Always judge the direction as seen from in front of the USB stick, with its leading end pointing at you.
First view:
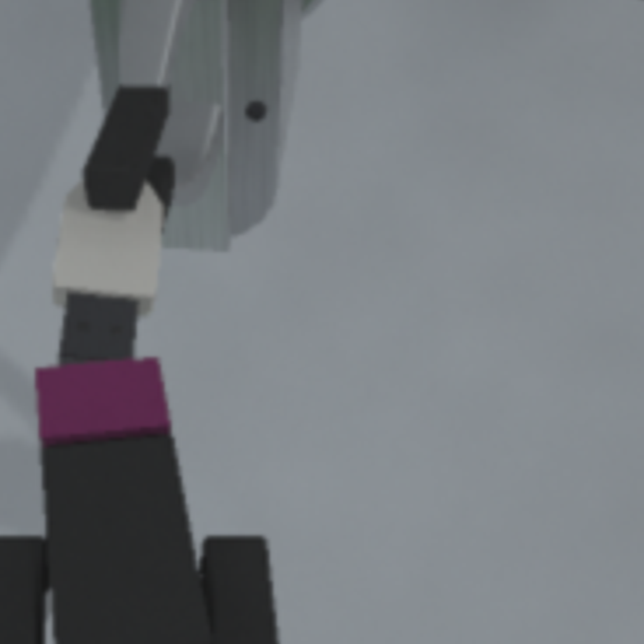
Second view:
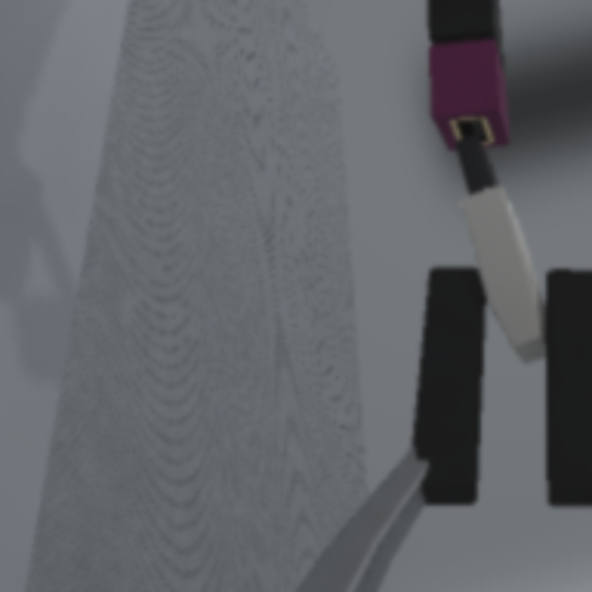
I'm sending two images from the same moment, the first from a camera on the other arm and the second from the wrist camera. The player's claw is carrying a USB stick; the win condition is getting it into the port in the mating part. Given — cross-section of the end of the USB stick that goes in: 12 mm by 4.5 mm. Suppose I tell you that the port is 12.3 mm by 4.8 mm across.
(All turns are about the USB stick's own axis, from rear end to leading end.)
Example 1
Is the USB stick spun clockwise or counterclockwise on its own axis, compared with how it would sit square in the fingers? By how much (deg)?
clockwise, 11°

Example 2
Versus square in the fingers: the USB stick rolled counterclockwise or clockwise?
clockwise
